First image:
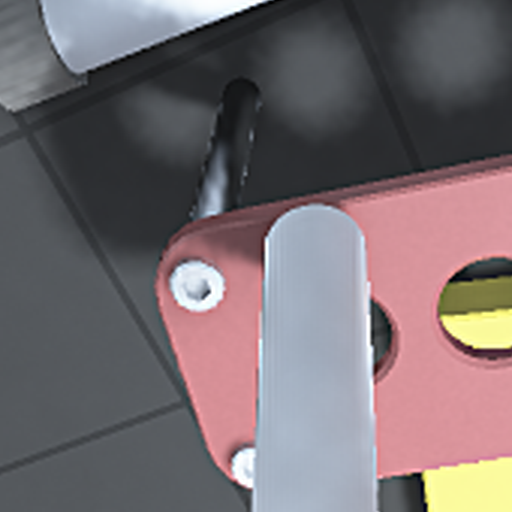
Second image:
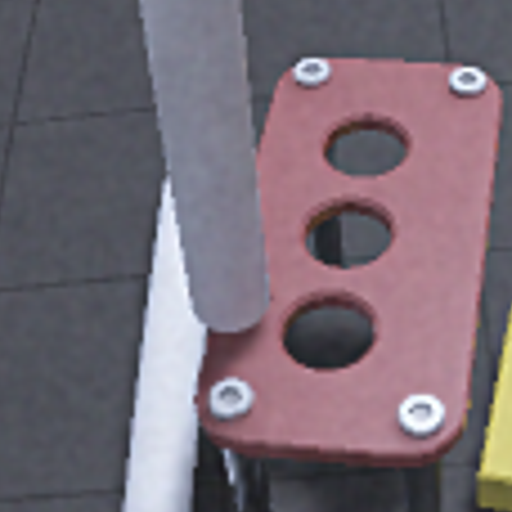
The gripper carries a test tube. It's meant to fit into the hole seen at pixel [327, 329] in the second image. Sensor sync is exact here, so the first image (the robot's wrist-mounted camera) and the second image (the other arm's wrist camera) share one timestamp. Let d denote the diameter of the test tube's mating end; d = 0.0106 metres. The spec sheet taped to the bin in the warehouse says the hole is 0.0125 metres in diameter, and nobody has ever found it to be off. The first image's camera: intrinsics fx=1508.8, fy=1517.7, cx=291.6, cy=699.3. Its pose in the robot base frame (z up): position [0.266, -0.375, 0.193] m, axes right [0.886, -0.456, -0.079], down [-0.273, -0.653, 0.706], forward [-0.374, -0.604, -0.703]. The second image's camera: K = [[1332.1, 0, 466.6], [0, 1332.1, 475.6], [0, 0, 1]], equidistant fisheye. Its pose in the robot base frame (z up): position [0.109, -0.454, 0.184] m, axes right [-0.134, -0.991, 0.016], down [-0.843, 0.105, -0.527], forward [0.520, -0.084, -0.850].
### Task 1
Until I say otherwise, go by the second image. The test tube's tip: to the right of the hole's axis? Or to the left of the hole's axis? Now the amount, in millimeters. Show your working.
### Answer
Tip at (231, 305), hole at (327, 329)
Gap along the axis ≈ 2.7 mm
Pushed straight in, it lands at (234, 317)
Its miss has a component of 90.8 px to the left
Scale that way ≈ 7.54 px/mm
Offset = 90.8 / 7.54 = 12.0 mm
So: left, 12.0 mm

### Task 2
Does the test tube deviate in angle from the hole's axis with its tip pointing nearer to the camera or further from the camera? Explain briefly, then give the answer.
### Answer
Tip at (231, 305)
30 mm back along its center line: (206, 129)
If it were straight, that would be at (200, 140)
The difference has a component of 10.4 px further from the camera
At about 5.83 px/mm, that's 10.4 / 5.83 = 1.8 mm
Its back end leans asin(1.8 / 30) = 3° that way, so its tip points nearer to the camera
So: nearer

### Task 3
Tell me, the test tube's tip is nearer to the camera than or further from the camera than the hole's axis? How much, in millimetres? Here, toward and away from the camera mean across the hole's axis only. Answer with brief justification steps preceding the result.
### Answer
The second image: tip at (231, 305), hole at (327, 329)
The first image: tip at (315, 248), hole at (336, 341)
Let g be the gap along the axis, d the offset away from the second image's camera, and s the offset to the right in the second image
s ≈ -12.0 mm
In the second image it looks 4.7 mm out along the axis: 0.62 g + 0.78 d + 0.04 s = 4.7
In the first image it looks -9.1 mm out along the axis: 0.53 g - 0.49 d + 0.69 s = -9.1
Solving: g = 2.6 mm, d = 4.5 mm
So: further, 4.5 mm

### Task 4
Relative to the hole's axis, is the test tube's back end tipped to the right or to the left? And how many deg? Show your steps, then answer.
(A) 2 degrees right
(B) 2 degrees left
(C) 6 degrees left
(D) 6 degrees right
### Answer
Tip at (231, 305)
30 mm back along its center line: (206, 129)
If it were straight, that would be at (200, 140)
The difference has a component of 7.8 px to the right
At about 8.68 px/mm, that's 7.8 / 8.68 = 0.9 mm
Its back end leans asin(0.9 / 30) = 2° that way, so its tip points to the left
So: A
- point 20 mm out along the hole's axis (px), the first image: (325, 448)
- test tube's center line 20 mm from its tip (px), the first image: (315, 353)
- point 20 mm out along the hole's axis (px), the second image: (316, 227)
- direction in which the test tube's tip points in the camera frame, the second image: [-0.03, 0.58, 0.81]
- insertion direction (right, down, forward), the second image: [-0.02, 0.53, 0.85]
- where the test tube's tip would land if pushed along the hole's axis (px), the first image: (317, 235)
